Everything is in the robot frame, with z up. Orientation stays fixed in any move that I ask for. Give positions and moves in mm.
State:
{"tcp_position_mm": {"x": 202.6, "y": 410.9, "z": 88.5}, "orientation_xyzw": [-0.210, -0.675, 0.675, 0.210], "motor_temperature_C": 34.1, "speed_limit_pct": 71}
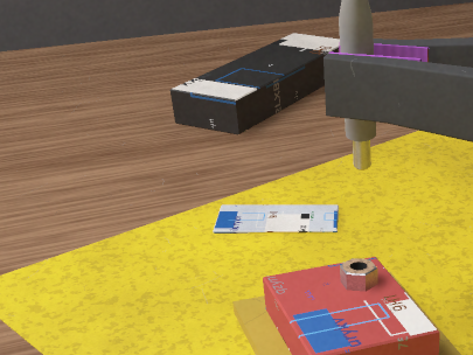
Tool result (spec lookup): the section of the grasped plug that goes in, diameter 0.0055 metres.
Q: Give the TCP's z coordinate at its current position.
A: 88.5
